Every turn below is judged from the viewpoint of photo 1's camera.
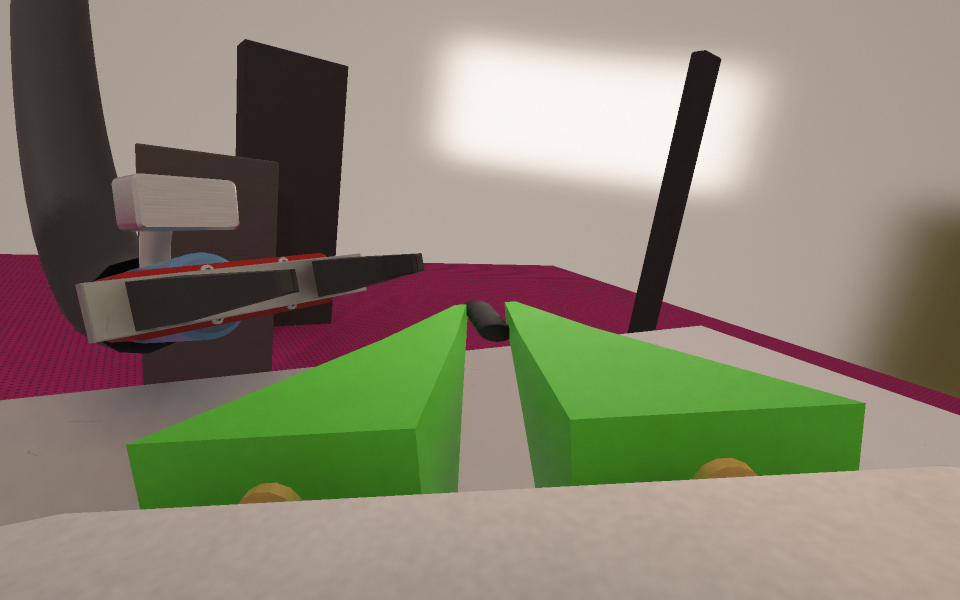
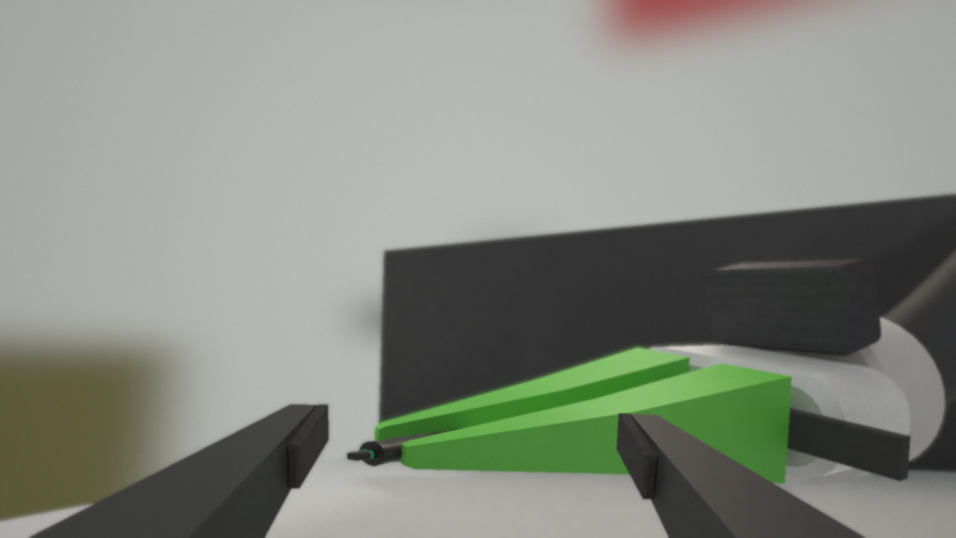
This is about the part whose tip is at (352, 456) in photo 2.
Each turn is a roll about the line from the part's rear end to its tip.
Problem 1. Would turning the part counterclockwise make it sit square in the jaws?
yes
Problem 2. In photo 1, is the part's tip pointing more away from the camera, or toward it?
away
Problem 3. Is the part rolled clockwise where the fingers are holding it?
yes
